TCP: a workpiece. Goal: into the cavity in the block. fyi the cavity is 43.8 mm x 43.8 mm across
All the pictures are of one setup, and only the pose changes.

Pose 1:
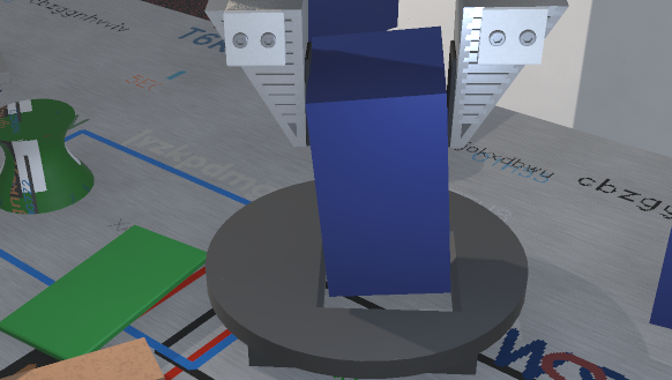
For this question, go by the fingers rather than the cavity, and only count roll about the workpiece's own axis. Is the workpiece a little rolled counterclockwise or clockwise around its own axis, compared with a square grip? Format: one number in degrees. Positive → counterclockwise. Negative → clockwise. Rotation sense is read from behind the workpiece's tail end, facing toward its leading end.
0

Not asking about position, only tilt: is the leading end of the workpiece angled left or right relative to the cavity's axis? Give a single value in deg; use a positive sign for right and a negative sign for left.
5

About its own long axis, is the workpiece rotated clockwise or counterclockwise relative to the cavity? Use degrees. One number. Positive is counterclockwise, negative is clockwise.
0

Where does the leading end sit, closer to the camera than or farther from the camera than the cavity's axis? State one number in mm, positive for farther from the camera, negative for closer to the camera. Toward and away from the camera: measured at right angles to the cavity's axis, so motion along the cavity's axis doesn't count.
-3
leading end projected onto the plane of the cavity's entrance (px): (388, 273)
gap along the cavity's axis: 7 mm

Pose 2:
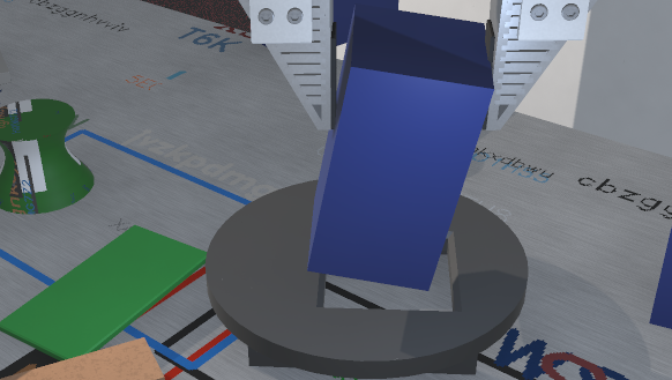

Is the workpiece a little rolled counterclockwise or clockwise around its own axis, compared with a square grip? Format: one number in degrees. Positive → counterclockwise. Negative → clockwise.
0

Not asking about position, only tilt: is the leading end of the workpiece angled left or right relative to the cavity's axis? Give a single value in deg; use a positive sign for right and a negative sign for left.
-10

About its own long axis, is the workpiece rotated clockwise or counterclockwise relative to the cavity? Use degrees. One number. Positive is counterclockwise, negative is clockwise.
0

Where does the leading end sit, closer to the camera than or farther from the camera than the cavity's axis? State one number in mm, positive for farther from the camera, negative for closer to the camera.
-8
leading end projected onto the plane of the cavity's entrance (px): (367, 279)
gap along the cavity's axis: 16 mm
